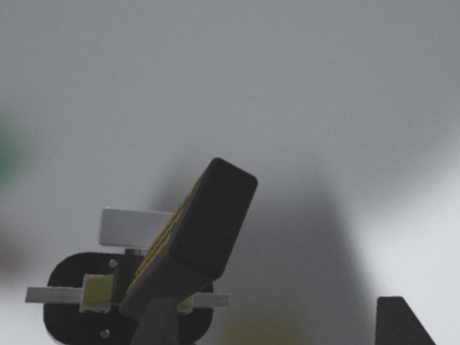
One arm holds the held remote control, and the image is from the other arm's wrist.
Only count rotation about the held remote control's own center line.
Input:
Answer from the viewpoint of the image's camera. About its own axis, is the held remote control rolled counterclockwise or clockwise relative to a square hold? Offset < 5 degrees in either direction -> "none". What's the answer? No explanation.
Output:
clockwise

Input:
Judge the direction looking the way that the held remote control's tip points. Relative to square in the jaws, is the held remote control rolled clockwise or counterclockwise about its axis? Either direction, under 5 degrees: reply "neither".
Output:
counterclockwise
